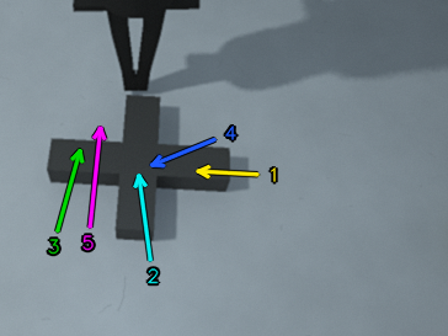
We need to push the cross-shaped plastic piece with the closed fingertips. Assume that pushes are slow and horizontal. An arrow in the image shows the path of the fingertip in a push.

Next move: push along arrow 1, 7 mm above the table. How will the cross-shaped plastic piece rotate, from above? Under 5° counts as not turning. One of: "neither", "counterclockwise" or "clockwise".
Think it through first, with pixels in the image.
The push goes from [257, 174] to [198, 171].
In the image, it goes mostly left.
The center of mass is at [139, 165].
The push's line passes through the center of mass.
Pushing left, through the center of mass, slides it with almost no turn.
Answer: neither
